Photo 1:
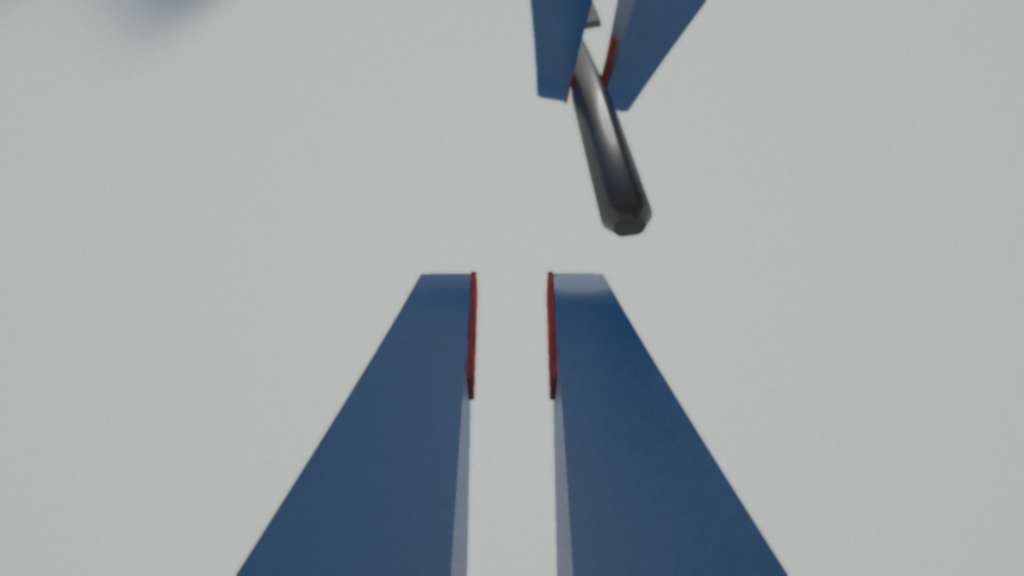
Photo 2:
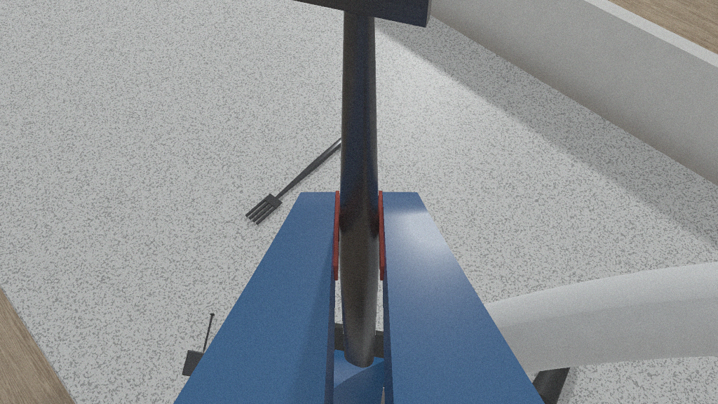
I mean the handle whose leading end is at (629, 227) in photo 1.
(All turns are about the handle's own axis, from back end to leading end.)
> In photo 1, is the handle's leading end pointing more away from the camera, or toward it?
Toward
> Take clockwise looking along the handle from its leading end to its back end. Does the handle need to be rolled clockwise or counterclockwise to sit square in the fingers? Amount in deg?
19 deg clockwise
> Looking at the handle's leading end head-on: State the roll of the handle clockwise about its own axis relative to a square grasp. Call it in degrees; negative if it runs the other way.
-19
